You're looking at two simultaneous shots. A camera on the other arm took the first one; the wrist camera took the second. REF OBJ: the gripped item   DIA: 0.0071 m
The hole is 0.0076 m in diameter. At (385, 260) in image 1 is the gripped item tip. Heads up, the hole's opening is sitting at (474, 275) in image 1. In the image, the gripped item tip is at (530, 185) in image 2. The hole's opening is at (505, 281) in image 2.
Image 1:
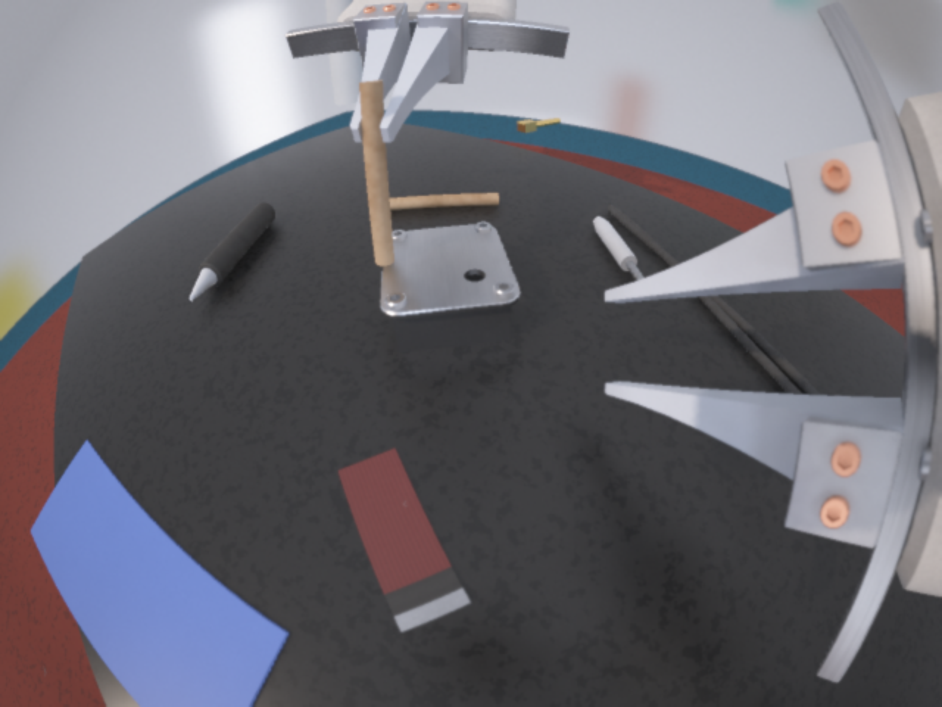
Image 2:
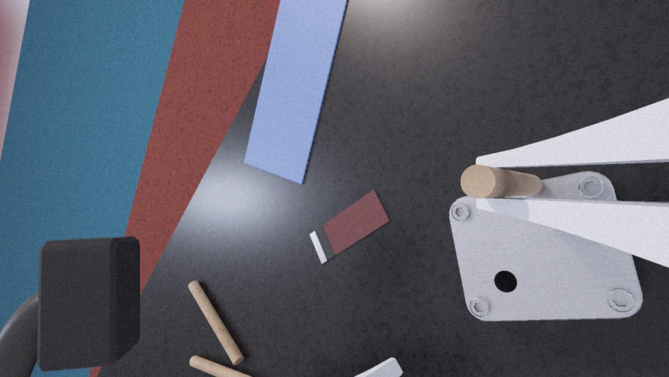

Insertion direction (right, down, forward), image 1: [0.01, 0.69, 0.72]

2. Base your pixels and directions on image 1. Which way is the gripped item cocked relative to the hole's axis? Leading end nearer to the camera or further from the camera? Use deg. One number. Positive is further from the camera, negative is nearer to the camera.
-1
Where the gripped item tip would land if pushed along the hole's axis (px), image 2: (530, 185)
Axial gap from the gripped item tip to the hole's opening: 0.04 cm
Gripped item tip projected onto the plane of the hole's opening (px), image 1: (385, 261)
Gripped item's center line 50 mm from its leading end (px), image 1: (373, 124)

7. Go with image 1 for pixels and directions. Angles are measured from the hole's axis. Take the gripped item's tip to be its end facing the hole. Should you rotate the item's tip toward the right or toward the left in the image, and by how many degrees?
Toward the right, 3°

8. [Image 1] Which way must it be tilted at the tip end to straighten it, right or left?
right
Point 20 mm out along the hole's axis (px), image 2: (488, 290)
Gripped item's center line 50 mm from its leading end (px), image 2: (494, 182)
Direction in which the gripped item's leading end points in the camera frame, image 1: [-0.04, 0.72, 0.70]

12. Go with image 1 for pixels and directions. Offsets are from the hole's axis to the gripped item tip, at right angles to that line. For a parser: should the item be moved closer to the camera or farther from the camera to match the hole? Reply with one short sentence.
It should be moved closer to the camera.

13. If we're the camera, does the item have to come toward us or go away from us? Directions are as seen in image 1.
toward us

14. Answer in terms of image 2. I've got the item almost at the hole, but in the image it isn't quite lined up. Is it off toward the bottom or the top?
top

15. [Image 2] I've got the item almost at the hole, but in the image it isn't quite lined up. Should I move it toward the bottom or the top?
bottom

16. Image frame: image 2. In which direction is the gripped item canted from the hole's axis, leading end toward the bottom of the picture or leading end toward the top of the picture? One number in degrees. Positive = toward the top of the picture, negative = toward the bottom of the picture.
3

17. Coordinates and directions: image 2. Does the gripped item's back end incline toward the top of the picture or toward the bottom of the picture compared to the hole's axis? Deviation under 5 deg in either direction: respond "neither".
neither

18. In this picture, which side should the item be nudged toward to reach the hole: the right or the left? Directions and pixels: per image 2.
It should be nudged toward the left.

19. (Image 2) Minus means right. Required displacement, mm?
9.0 mm
